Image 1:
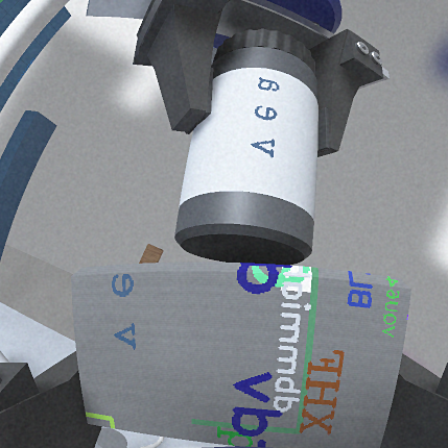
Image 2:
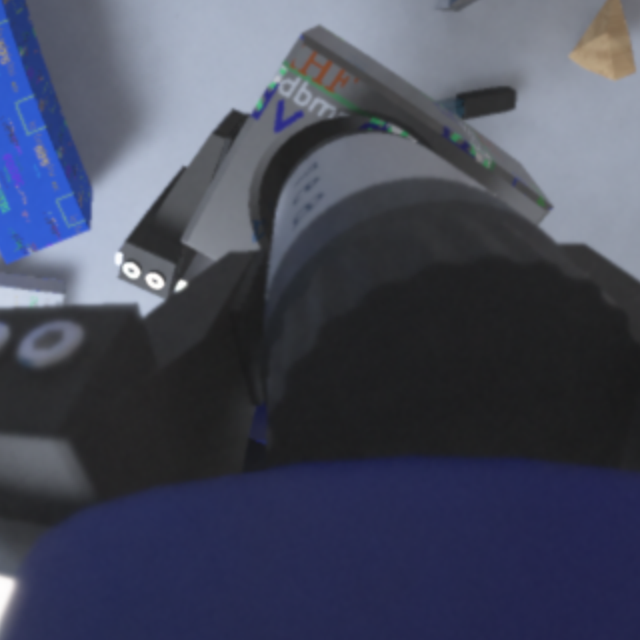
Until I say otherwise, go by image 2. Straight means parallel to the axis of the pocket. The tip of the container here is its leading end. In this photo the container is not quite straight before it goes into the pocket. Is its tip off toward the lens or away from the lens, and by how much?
Away from the lens, 8°
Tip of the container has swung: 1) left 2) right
1
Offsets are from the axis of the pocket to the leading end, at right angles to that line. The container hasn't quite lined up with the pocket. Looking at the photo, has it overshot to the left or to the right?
It has overshot to the right.
